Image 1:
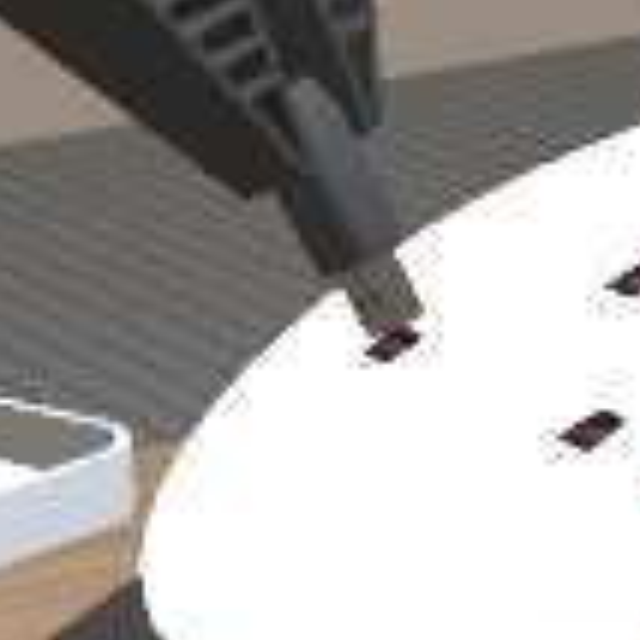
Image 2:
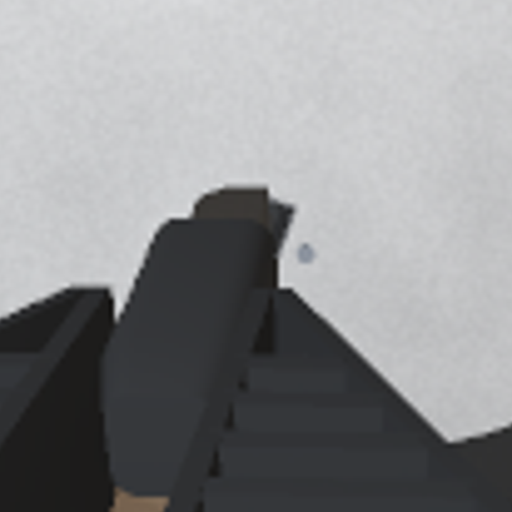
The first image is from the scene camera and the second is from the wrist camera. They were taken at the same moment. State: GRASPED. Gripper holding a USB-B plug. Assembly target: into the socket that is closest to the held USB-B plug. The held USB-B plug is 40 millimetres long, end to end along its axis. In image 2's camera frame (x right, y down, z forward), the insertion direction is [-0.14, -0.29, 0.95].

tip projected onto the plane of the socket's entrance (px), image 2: (235, 214)
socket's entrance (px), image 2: (246, 233)
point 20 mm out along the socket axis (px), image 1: (340, 237)
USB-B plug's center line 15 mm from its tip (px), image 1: (354, 238)
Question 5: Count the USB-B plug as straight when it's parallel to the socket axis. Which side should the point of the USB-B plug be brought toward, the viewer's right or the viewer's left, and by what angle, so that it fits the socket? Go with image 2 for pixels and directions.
The viewer's left, 9°
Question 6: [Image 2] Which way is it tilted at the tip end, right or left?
right
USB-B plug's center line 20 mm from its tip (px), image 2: (204, 317)
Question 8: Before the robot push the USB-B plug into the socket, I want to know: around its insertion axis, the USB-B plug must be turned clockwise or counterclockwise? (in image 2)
Clockwise
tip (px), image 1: (400, 324)
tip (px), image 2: (235, 221)
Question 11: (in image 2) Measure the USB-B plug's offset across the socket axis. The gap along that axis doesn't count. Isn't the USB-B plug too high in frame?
Yes
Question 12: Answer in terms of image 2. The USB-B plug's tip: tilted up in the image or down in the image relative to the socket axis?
up
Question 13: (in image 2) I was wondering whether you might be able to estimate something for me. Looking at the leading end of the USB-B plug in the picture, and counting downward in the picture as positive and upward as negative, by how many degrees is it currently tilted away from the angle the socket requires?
-13°
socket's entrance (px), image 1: (394, 344)
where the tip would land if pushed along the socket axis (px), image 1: (407, 340)
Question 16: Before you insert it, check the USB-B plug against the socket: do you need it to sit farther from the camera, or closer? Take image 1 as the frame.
Farther
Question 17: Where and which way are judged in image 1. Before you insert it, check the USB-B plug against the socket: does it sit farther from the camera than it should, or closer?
Closer
